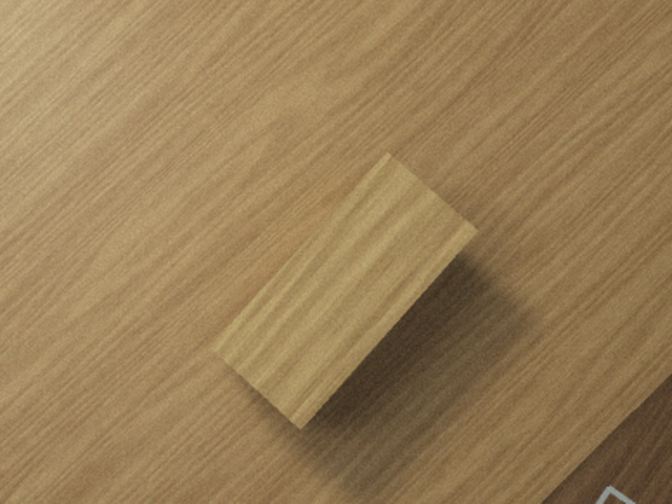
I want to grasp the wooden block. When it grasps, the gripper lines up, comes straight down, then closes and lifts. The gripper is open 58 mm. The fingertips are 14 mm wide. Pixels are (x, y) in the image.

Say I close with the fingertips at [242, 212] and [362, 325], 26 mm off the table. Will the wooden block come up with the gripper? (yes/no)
no
